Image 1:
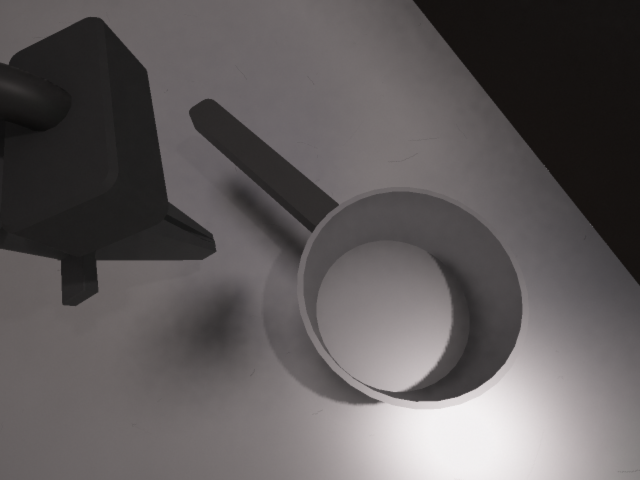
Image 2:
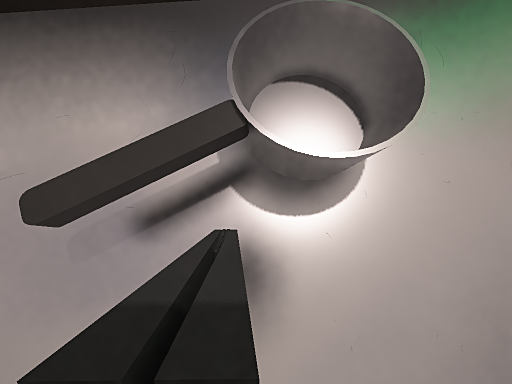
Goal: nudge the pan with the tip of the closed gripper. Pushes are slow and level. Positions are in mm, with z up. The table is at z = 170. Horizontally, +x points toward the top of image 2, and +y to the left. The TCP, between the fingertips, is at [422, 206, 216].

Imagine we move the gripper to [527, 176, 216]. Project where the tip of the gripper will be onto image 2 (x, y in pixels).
[274, 88]

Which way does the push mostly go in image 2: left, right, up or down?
up

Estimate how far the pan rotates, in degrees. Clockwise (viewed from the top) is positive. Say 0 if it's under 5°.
21

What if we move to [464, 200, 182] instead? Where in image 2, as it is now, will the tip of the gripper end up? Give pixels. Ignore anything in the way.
[243, 185]

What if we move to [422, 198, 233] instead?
[238, 237]

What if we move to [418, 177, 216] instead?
[277, 245]

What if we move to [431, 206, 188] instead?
[233, 226]
